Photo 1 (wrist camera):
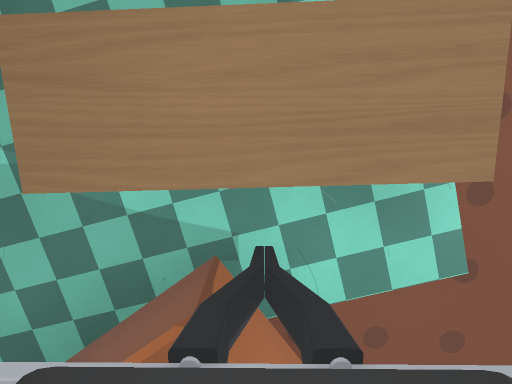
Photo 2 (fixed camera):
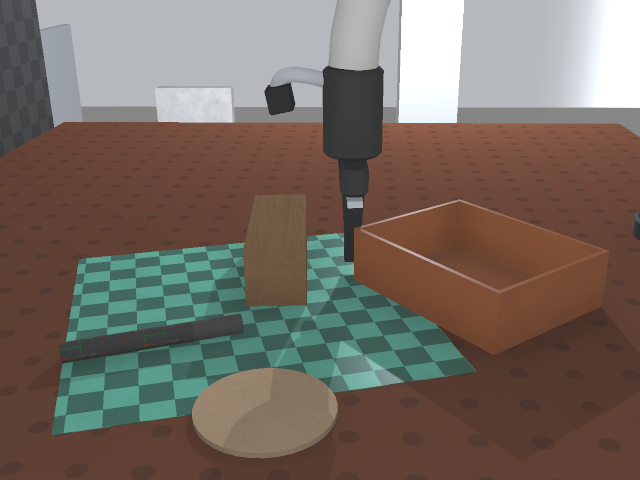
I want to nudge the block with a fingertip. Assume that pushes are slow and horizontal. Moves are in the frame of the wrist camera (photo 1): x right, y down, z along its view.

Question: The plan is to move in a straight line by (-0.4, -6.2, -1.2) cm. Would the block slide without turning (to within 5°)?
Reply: Yes.
